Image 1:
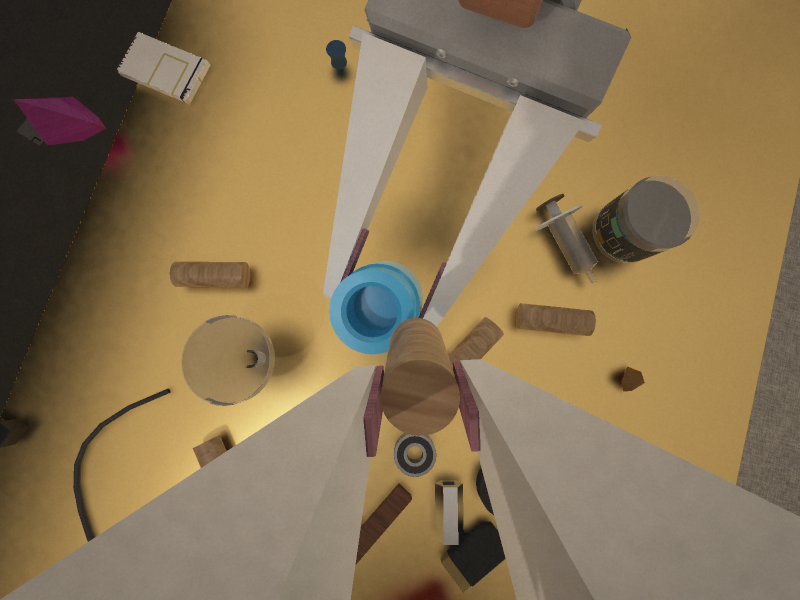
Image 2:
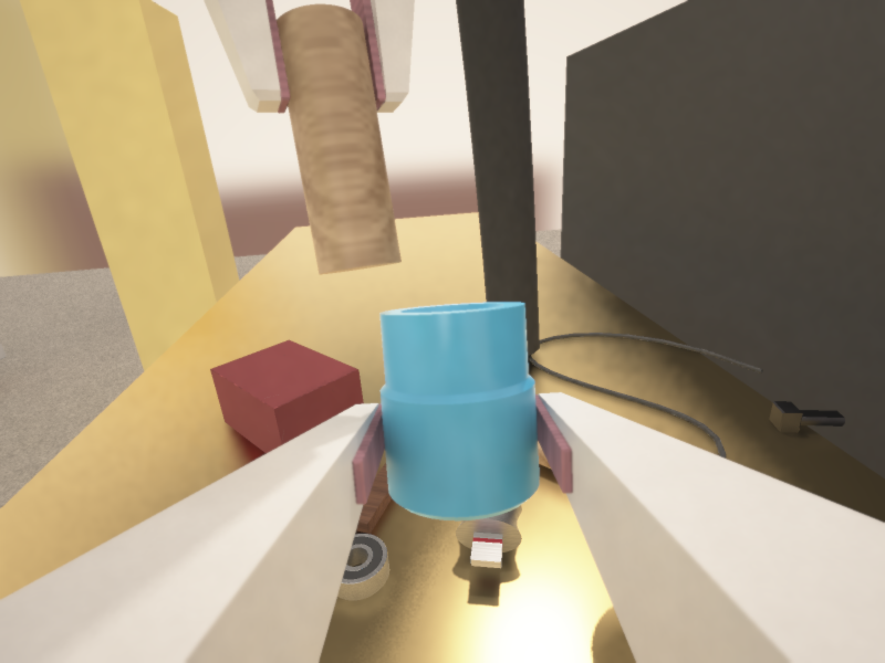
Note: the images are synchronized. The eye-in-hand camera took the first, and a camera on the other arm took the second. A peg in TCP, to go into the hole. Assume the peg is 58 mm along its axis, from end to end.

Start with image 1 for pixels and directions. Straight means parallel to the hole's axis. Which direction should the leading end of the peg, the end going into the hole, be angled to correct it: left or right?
right

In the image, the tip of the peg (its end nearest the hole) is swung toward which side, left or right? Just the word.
left

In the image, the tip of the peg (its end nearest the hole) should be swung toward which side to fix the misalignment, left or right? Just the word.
right

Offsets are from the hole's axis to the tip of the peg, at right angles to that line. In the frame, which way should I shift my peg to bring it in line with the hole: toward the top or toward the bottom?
top

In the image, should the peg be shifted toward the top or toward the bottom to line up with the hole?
Toward the top

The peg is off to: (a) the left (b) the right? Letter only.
b

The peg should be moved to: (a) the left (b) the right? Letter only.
a
